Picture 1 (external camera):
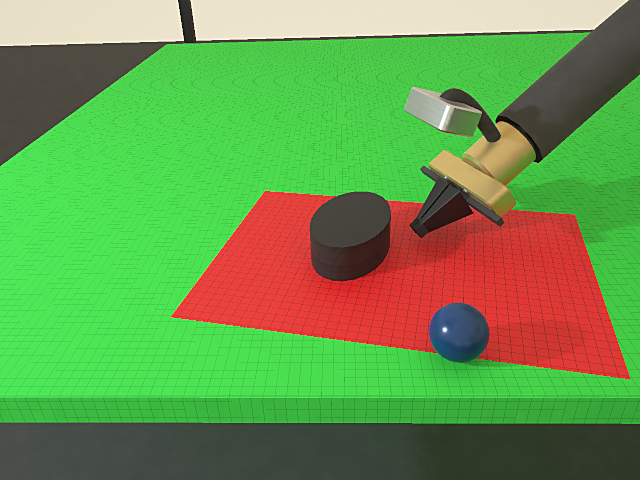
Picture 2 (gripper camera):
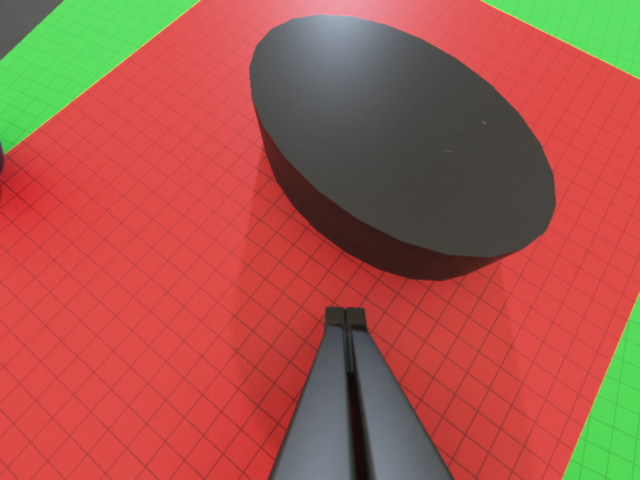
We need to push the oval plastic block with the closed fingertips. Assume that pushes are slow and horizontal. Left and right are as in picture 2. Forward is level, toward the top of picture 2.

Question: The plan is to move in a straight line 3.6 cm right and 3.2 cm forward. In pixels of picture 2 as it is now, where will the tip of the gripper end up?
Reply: (435, 233)

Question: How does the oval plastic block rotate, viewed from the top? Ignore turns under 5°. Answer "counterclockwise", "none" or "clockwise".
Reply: counterclockwise

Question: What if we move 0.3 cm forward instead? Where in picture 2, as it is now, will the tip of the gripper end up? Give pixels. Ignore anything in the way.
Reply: (343, 312)

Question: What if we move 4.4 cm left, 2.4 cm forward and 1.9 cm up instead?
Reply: (207, 237)

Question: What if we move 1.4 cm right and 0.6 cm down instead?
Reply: (379, 321)
